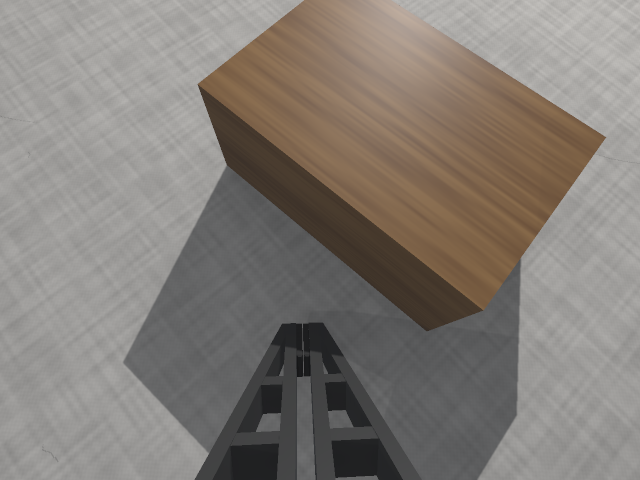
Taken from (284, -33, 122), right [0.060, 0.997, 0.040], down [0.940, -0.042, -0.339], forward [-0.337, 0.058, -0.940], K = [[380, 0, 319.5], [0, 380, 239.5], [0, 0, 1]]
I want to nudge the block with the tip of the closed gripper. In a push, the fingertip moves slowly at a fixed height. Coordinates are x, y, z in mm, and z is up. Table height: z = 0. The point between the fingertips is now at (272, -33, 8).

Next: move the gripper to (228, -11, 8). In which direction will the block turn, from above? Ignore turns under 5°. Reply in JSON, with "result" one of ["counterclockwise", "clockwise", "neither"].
{"result": "neither"}
